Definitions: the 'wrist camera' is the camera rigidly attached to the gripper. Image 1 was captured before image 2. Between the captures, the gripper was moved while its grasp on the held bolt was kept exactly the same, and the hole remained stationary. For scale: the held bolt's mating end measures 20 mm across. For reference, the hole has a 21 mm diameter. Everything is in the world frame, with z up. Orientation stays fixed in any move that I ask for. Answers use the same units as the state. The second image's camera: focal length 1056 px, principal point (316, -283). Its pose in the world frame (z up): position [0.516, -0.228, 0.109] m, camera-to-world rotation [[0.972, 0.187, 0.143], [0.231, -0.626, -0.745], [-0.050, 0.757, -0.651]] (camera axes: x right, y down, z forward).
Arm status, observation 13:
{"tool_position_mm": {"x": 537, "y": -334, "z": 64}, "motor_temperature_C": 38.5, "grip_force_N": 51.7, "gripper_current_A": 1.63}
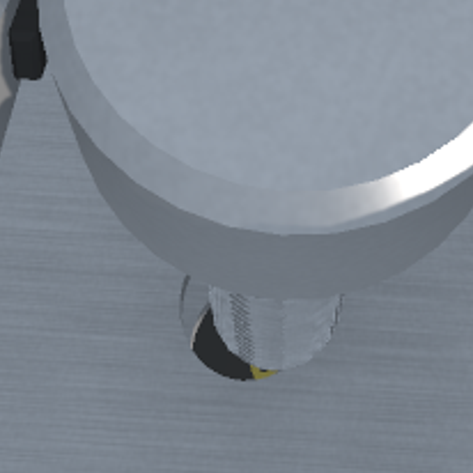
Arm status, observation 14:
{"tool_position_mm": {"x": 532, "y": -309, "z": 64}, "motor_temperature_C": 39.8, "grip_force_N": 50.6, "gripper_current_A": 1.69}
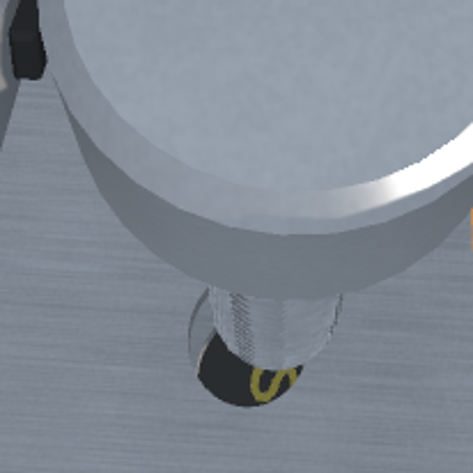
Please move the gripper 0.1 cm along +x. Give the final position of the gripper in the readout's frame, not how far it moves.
{"x": 533, "y": -309, "z": 64}
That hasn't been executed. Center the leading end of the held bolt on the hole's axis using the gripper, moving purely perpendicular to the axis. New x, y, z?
{"x": 528, "y": -310, "z": 64}
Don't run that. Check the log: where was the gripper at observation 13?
{"x": 537, "y": -334, "z": 64}
